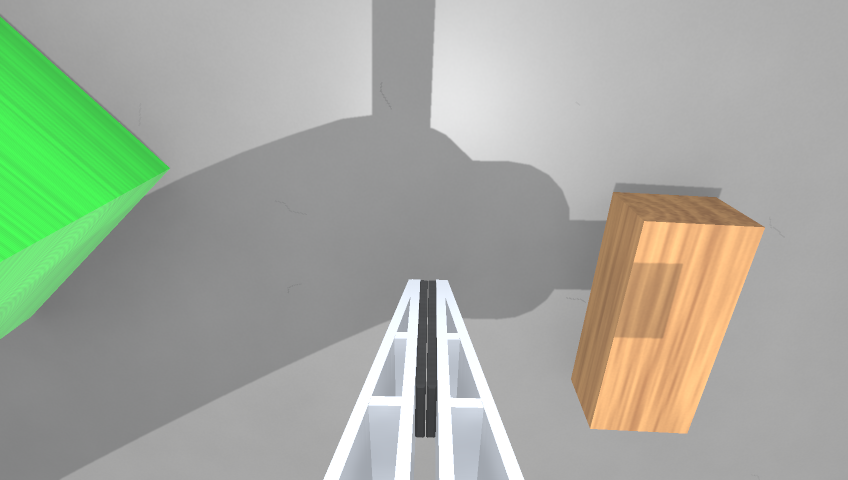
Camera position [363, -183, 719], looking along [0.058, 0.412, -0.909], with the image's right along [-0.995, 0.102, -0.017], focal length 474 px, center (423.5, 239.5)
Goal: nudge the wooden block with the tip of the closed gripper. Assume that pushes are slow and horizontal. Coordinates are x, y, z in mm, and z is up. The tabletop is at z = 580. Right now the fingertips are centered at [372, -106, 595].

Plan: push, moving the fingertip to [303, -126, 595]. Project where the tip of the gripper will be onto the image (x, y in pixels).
[665, 222]

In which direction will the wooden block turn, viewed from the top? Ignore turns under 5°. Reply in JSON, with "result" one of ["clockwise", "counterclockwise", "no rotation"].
{"result": "clockwise"}
